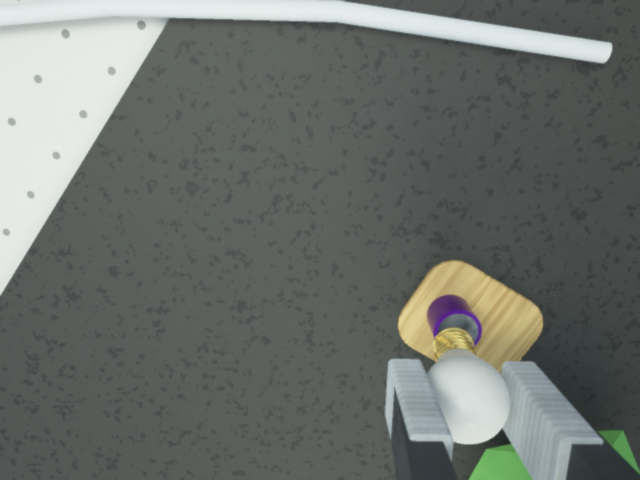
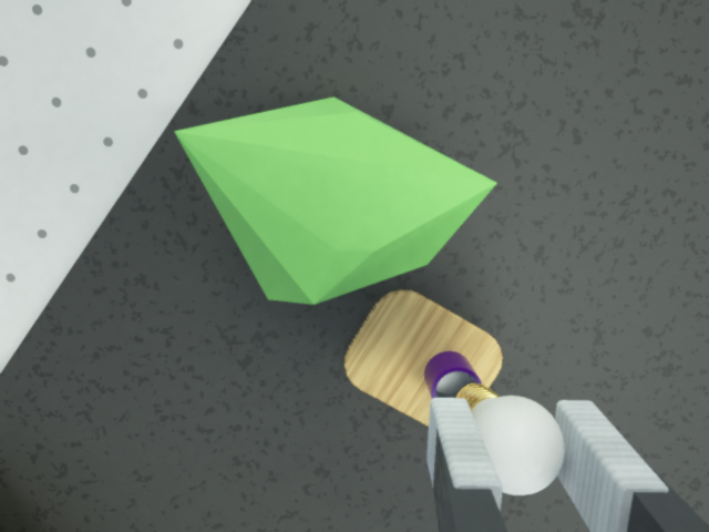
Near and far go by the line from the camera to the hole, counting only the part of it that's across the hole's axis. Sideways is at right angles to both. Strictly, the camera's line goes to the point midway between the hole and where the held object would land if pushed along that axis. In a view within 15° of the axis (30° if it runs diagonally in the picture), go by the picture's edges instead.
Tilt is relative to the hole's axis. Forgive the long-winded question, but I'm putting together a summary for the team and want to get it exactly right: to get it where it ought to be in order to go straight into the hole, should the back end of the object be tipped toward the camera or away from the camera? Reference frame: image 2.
Away

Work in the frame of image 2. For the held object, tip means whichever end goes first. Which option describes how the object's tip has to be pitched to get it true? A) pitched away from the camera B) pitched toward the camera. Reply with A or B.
B

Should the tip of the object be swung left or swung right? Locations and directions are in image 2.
It should be swung right.

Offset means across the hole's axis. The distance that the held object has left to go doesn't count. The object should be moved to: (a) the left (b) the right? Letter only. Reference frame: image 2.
a
